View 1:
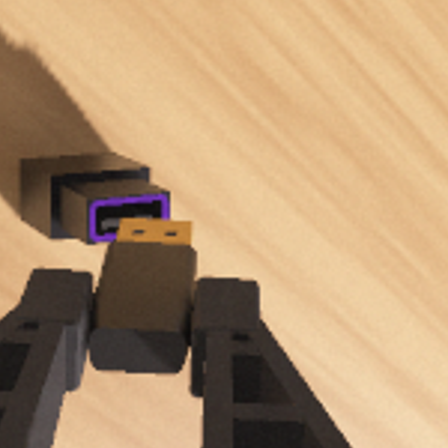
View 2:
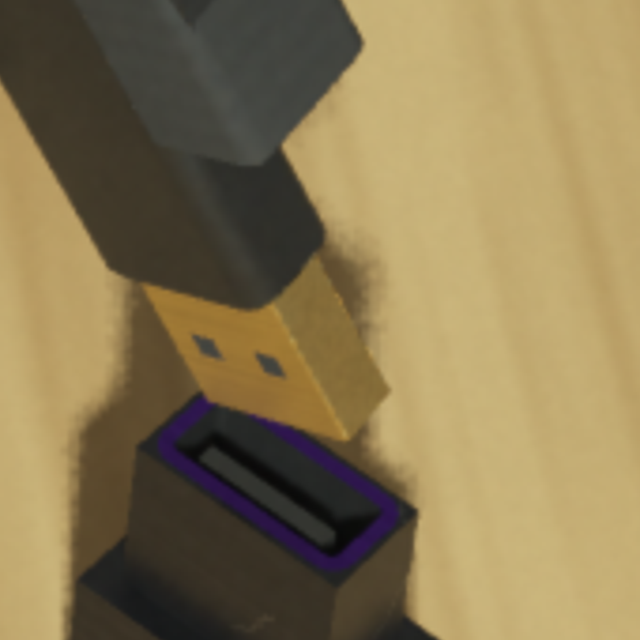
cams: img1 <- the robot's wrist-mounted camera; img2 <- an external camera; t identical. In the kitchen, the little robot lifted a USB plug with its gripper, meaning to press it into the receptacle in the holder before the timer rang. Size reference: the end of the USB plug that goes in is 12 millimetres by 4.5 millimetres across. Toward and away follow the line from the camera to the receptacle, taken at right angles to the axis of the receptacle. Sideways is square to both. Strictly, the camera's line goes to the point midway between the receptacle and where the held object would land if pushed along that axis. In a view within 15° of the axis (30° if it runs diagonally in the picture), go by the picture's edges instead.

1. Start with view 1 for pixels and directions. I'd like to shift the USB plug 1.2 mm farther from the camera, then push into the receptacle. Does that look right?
Not yet. That move goes the wrong way. Tilt the USB plug's back end 23° up in the image and 19° farther from the camera, pivoting on its tip. Move the USB plug 1.2 mm closer to the camera. Then push it straight in.
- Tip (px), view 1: (156, 231)
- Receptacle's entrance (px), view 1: (129, 217)
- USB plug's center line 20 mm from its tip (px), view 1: (147, 285)
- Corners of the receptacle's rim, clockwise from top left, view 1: (94, 206), (163, 199), (162, 228), (95, 236)
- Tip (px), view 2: (299, 397)
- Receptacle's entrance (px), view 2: (277, 478)
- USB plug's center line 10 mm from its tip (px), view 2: (232, 278)
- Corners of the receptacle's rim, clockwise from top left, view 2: (169, 446), (223, 397), (386, 511), (333, 561)
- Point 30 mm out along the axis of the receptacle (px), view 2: (323, 147)
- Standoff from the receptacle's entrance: 9.0 mm
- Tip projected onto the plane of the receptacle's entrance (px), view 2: (286, 493)
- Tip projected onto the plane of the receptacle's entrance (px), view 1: (135, 220)

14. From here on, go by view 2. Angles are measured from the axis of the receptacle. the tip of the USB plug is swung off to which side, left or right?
right
